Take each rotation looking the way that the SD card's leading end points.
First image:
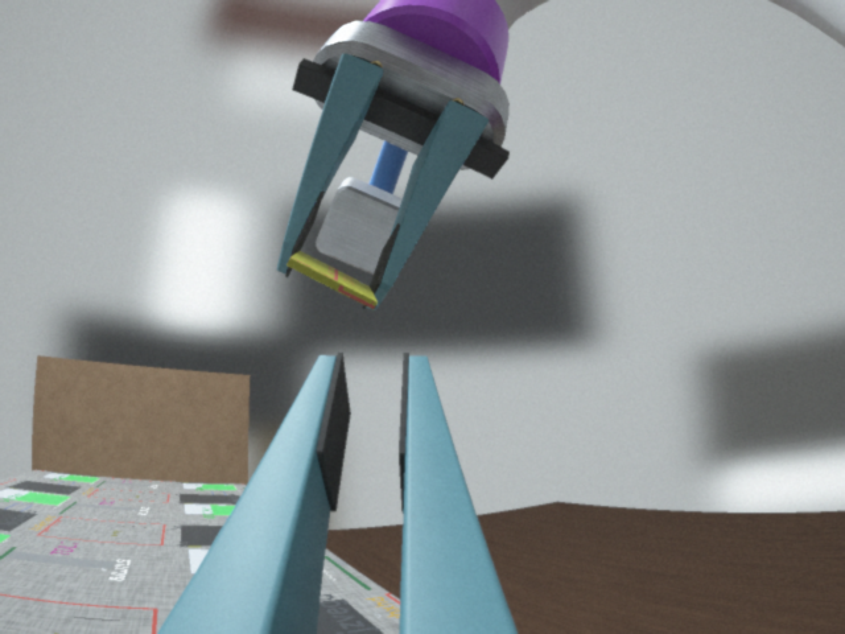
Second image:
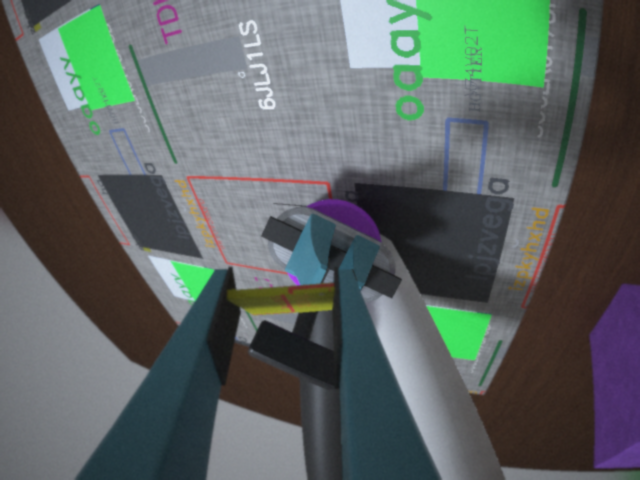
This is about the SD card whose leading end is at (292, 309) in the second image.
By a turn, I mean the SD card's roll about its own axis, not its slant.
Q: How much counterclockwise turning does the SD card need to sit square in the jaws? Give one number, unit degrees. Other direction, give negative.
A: -5
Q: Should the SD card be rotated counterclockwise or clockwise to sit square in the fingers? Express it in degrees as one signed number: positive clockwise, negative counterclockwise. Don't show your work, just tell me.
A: 5
